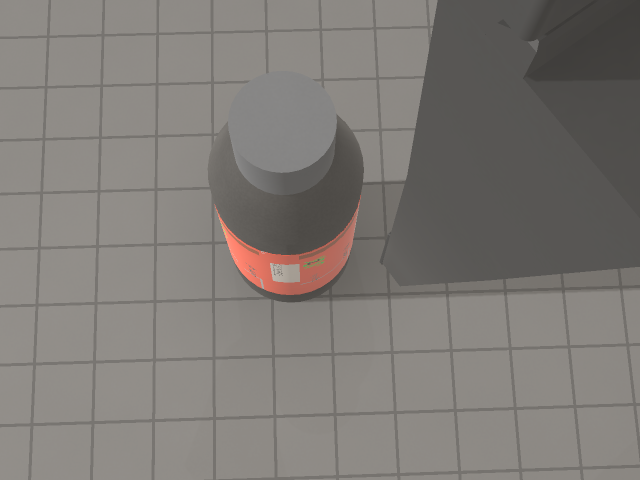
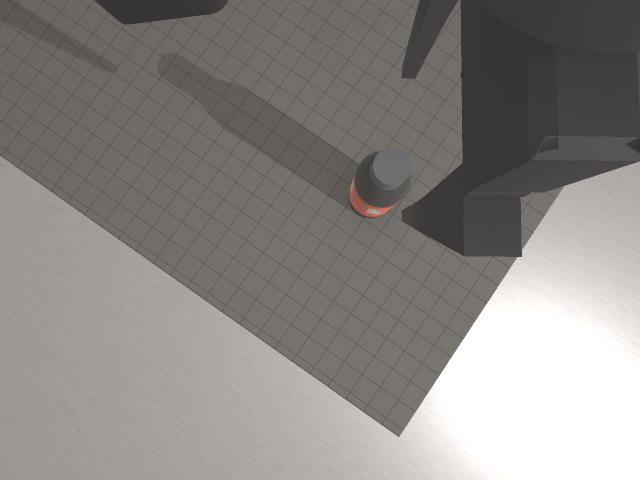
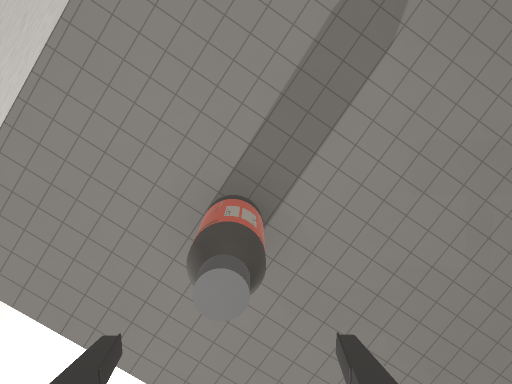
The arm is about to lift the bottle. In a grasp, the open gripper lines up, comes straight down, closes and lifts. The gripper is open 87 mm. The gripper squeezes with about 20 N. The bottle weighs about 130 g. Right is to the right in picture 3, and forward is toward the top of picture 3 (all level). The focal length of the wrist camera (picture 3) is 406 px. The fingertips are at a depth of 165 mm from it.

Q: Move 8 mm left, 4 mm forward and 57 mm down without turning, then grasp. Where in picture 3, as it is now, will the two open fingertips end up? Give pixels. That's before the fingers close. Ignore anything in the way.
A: [140, 277] and [301, 276]

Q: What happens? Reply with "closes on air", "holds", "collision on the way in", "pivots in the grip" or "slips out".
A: holds
